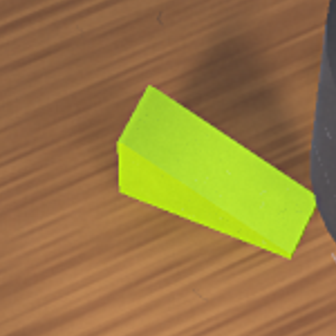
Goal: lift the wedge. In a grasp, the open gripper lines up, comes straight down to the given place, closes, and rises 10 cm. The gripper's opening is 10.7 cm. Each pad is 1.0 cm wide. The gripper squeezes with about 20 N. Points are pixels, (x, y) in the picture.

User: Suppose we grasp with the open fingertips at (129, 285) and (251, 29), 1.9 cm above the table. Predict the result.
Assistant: It's held firmly, and lifts cleanly.
